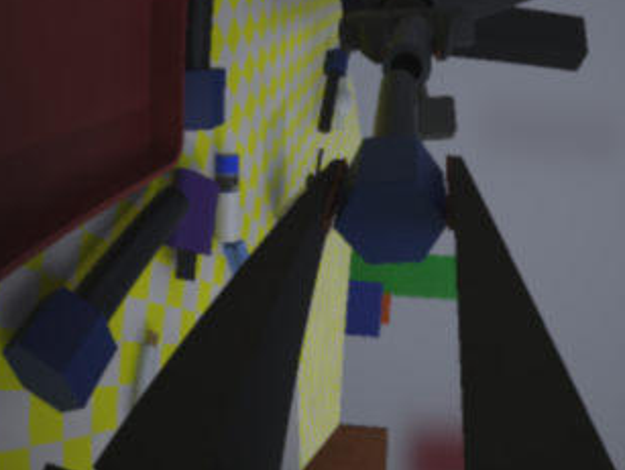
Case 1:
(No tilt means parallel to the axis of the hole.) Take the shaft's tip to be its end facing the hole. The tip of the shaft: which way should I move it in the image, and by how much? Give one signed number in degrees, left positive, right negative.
-3.4°
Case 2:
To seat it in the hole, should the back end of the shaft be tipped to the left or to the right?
left
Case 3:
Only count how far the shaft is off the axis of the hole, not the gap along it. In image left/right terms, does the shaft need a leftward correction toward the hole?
No
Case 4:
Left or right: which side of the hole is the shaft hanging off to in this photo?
left
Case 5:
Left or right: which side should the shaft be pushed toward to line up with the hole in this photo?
right
